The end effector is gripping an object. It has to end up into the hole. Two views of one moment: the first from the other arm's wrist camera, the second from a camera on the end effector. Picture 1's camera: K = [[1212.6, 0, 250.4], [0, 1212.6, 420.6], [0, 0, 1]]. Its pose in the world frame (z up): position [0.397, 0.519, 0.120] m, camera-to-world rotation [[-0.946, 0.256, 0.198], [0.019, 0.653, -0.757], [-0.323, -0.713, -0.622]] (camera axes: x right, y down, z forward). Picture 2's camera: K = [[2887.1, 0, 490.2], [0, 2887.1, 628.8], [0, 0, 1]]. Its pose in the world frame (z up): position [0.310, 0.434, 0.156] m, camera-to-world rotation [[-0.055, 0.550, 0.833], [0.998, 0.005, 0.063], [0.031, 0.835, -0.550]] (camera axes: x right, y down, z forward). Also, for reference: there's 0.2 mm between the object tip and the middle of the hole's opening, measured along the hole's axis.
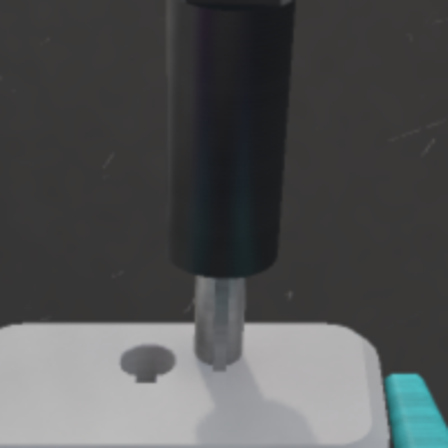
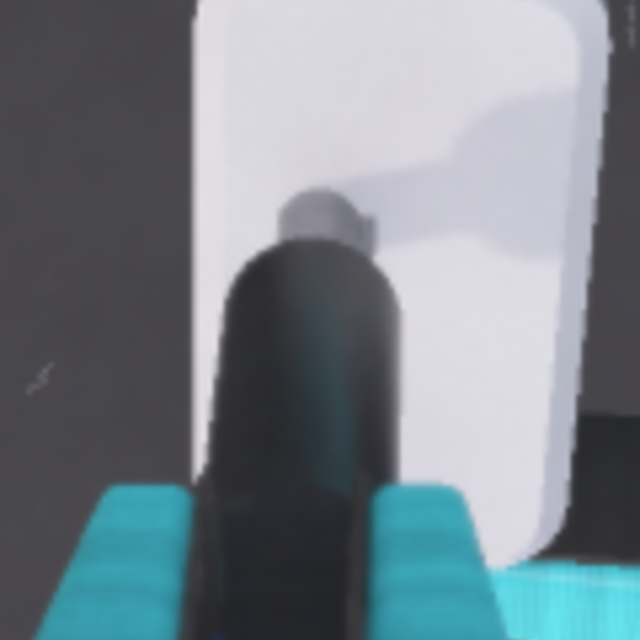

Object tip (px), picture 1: [218, 352]
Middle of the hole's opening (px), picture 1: [148, 360]
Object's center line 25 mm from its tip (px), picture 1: [228, 79]
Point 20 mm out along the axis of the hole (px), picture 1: [134, 148]
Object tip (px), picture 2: [319, 225]
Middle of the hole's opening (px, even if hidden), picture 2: [332, 327]
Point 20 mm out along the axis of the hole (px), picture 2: [318, 556]
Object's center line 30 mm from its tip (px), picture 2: [296, 555]
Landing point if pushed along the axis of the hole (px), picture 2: [319, 222]
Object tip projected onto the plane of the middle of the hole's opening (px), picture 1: [218, 354]
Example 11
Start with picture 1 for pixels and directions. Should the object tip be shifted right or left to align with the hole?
Left
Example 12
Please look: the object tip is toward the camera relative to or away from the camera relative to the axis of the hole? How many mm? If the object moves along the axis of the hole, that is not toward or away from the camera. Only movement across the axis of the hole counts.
Away, 0.4 mm
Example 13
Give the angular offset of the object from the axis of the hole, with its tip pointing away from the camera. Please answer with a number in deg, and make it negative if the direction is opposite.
0
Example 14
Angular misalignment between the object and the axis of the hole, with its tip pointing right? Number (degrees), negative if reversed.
-3
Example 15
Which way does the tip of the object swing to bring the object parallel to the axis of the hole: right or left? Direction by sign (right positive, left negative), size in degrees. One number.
3
